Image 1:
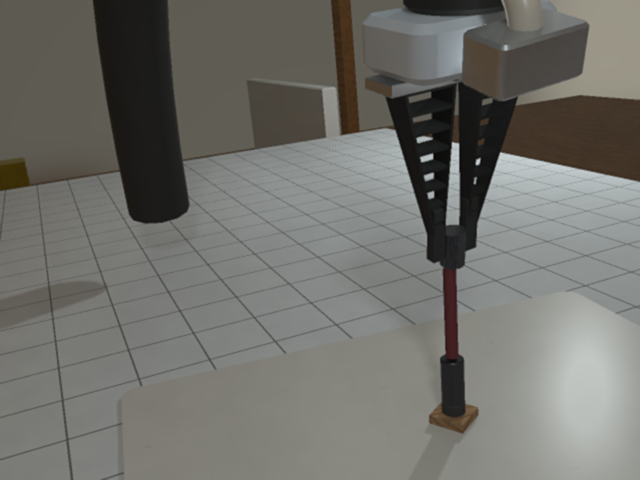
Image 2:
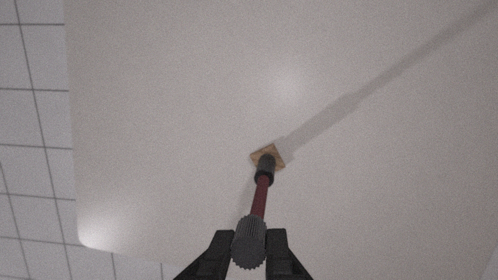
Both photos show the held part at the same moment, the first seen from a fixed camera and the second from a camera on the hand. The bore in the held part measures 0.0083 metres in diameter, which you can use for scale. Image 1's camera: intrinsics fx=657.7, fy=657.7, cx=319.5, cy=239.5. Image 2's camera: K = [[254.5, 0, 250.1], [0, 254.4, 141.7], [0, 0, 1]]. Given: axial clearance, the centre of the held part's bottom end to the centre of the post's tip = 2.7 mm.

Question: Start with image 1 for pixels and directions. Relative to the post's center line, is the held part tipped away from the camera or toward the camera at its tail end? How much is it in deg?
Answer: Toward, 9°
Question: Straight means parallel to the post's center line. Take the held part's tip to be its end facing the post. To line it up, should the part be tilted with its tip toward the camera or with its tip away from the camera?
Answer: Tilt it 9° with its tip toward the camera.
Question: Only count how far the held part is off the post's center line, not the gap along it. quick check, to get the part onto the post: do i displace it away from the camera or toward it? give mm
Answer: away from the camera, 1.0 mm
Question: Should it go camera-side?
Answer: No.
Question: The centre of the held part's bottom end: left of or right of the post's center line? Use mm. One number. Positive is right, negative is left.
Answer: 1.7
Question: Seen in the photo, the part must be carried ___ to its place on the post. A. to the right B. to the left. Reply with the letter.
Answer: B
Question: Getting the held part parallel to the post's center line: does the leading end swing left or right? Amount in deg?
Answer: Right, 3°
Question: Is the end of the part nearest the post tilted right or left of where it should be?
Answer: left
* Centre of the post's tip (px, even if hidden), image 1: (449, 267)
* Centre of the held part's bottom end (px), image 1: (452, 263)
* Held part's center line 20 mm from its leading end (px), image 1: (453, 233)
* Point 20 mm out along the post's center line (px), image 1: (448, 234)
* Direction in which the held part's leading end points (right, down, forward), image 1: [0.07, 0.88, 0.47]
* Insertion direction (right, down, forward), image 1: [0.09, 0.95, 0.31]
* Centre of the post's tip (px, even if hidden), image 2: (254, 228)
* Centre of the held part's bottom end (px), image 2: (251, 228)
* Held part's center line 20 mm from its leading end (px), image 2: (248, 250)
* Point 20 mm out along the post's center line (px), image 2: (248, 256)
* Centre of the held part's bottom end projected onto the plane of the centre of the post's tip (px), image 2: (252, 225)
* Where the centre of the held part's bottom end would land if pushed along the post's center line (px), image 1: (452, 267)
